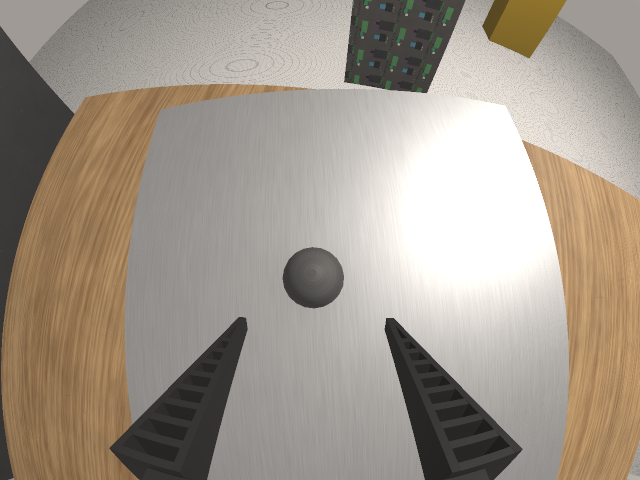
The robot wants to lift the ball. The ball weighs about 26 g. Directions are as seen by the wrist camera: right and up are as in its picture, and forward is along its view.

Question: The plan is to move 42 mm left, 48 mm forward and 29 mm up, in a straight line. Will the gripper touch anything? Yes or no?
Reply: Yes
